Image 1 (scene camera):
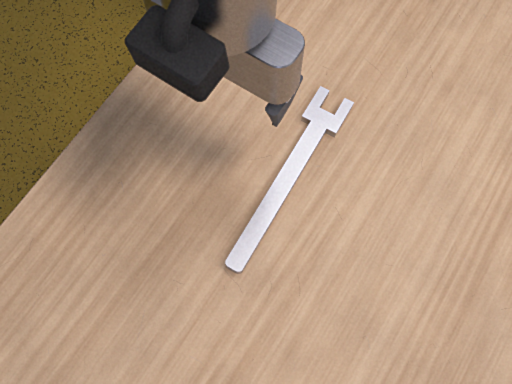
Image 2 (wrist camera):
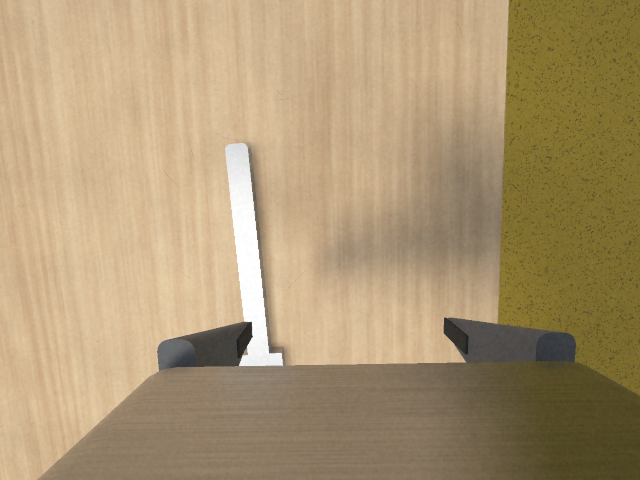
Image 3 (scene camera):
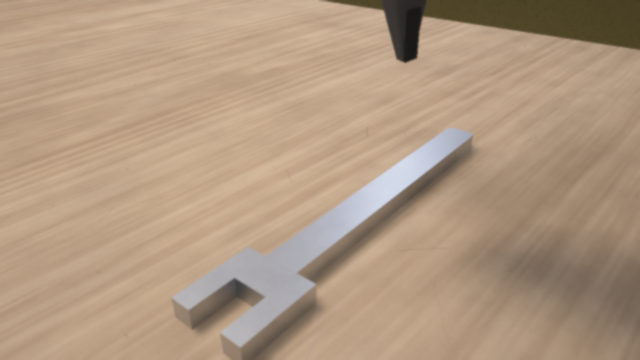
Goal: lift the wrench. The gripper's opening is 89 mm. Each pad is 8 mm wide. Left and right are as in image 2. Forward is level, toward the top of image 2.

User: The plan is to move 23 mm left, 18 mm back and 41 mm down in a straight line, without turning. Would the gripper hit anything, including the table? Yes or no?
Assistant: No
